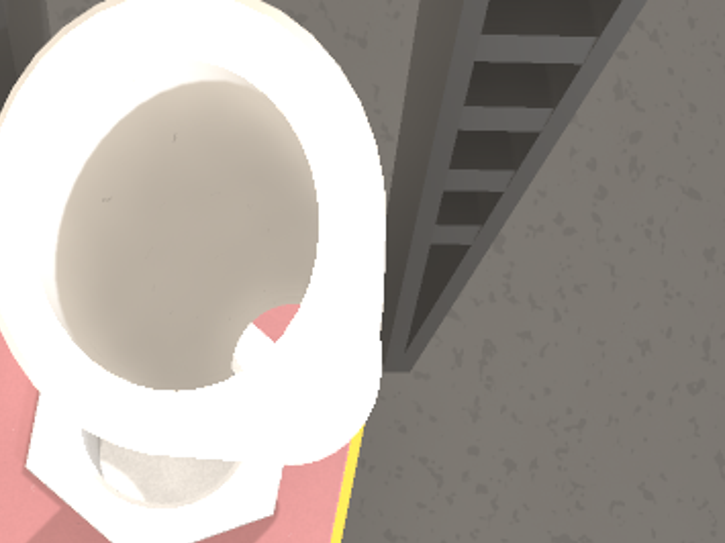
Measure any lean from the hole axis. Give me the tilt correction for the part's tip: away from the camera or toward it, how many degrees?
Toward the camera, 17°
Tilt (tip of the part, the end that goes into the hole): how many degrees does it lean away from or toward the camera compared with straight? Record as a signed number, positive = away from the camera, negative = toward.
17°
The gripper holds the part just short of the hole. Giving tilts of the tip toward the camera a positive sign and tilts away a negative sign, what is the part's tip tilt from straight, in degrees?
-17°
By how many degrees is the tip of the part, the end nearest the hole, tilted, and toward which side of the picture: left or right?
8° to the right
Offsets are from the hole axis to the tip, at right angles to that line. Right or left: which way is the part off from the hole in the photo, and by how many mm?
Right, 29.0 mm
